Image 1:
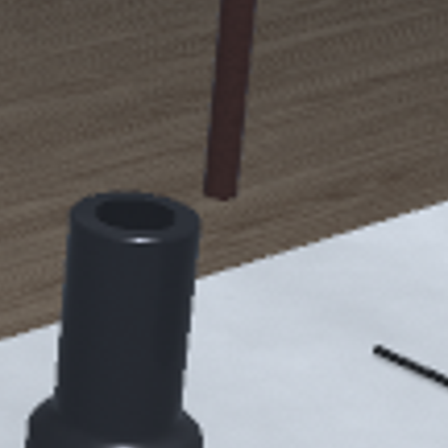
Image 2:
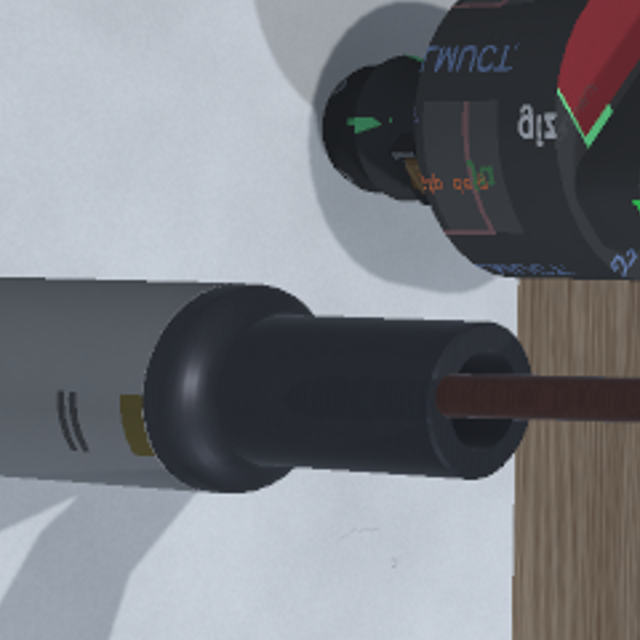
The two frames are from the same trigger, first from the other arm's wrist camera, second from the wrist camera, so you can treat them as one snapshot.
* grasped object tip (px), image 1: [220, 193]
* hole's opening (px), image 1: [135, 214]
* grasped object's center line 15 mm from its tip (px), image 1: [230, 87]
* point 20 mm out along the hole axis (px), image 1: [148, 81]
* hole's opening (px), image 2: [484, 400]
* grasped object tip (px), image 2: [450, 395]
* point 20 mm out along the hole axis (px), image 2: [629, 407]
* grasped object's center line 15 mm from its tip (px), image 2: [570, 398]
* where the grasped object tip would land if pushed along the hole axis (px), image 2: [375, 391]
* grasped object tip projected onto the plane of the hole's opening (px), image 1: [212, 261]

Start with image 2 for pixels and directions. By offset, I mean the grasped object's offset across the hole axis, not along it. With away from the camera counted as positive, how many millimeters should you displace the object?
17.9 mm

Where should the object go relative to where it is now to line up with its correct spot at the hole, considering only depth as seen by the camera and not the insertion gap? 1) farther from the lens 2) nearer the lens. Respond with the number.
1

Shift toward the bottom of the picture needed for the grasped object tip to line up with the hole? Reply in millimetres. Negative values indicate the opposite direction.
0.4

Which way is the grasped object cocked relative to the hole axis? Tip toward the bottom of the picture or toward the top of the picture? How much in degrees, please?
1.2° down
